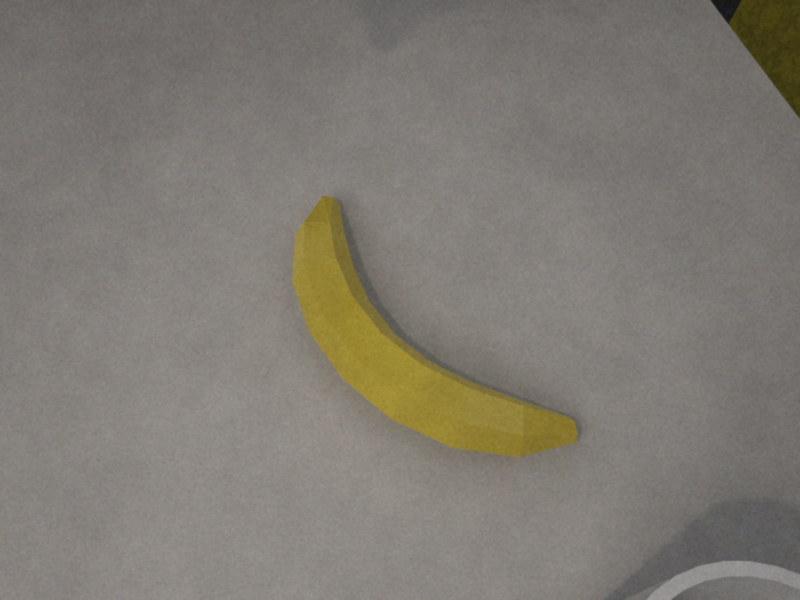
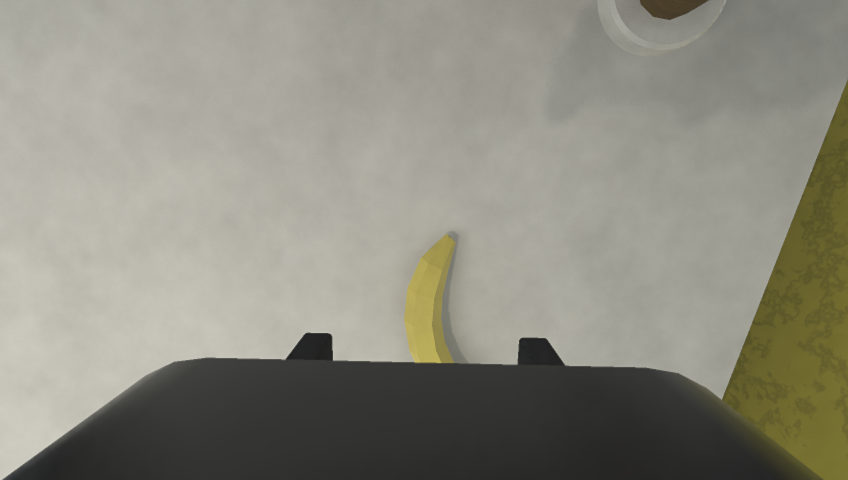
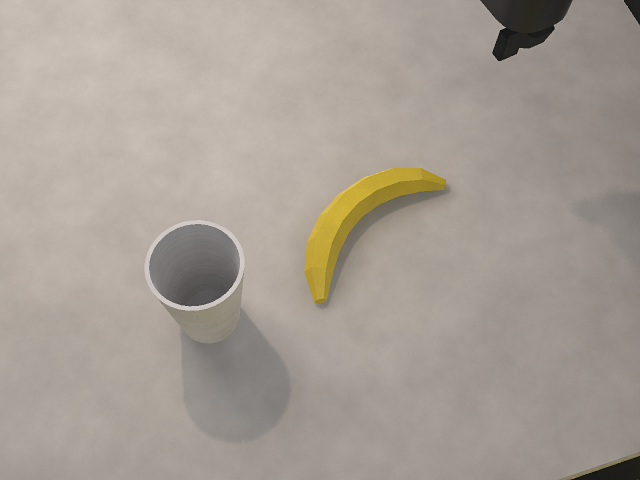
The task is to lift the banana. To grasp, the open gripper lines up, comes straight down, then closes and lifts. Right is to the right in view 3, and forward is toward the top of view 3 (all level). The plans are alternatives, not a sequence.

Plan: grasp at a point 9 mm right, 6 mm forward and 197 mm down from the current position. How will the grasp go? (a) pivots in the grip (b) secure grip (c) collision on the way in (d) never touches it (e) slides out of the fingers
d

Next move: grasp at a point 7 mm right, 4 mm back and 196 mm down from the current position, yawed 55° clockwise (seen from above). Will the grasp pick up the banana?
No.

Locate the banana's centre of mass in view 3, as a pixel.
[358, 213]

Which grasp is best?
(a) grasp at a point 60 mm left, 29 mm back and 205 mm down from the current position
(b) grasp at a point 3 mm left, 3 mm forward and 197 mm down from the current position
(a)

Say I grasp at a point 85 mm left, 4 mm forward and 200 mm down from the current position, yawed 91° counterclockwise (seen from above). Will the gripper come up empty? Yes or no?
Yes
